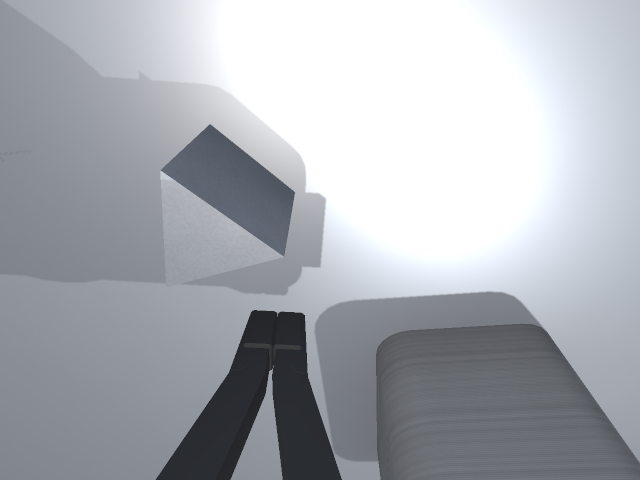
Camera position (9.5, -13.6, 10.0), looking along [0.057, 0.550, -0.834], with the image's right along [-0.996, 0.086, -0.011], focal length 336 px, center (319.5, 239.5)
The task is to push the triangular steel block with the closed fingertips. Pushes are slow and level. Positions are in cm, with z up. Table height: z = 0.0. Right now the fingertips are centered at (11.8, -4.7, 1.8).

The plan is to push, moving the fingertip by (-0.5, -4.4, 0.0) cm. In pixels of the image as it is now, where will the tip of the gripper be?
(271, 213)

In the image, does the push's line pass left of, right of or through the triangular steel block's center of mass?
Right of it

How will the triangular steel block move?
It slides, and turns counterclockwise by about 20° (seen from above).
